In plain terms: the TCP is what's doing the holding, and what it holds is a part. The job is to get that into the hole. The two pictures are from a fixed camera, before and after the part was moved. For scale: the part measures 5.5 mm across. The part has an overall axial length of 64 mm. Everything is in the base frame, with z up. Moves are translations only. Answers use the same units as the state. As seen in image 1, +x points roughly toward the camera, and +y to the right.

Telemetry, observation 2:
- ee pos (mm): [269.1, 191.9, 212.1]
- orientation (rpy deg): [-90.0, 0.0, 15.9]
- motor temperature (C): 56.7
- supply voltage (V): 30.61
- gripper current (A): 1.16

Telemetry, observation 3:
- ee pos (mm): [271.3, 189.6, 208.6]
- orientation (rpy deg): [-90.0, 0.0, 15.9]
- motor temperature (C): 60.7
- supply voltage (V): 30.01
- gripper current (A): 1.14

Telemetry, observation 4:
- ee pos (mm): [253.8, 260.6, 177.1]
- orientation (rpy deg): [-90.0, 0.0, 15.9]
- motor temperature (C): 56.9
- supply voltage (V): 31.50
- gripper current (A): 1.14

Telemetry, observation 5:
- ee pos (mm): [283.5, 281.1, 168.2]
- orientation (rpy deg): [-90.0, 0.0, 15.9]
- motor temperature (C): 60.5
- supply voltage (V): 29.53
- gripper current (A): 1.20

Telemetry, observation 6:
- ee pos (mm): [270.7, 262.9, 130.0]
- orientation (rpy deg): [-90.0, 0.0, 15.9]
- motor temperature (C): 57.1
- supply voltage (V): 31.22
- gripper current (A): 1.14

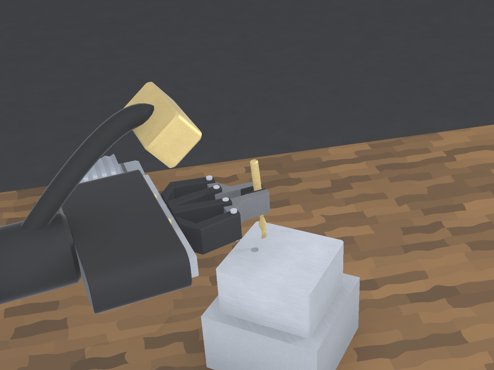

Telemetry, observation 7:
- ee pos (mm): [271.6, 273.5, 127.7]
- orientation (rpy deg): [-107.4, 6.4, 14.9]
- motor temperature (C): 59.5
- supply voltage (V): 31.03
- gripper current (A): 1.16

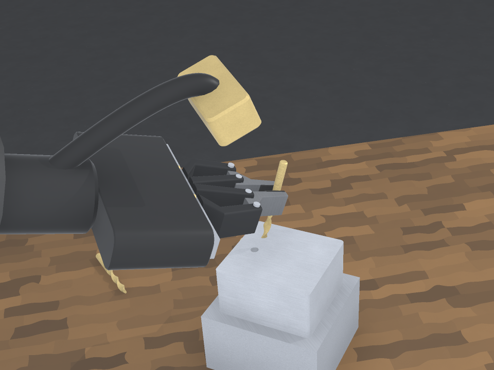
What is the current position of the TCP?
[271.6, 273.5, 127.7]
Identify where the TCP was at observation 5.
[283.5, 281.1, 168.2]
